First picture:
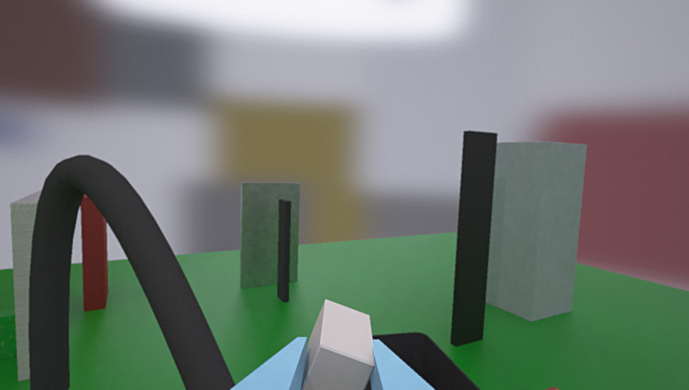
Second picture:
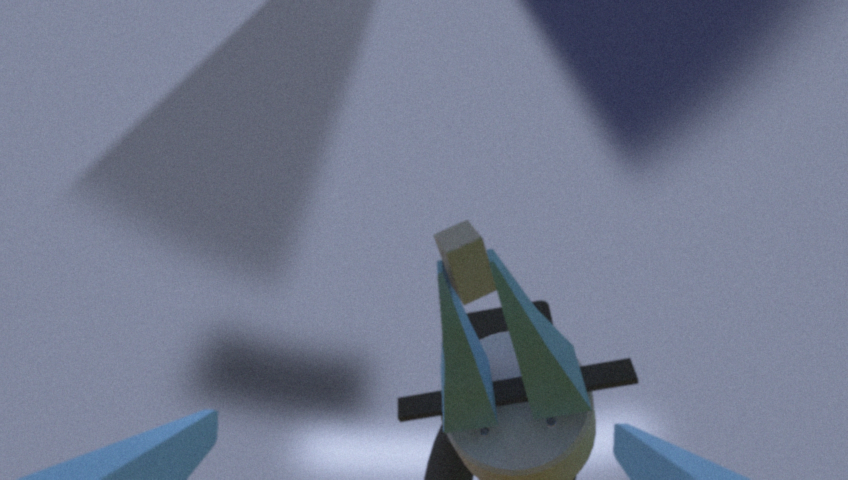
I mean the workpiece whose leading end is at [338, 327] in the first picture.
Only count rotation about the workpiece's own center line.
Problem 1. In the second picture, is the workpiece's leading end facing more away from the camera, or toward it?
Toward

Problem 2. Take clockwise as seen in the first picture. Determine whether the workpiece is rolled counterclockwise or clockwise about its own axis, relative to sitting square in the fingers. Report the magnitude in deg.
19.3° clockwise

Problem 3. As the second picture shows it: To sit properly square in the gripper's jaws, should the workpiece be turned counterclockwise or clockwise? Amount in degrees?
19.3° clockwise

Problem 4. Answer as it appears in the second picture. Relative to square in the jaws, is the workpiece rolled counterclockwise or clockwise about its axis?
Counterclockwise
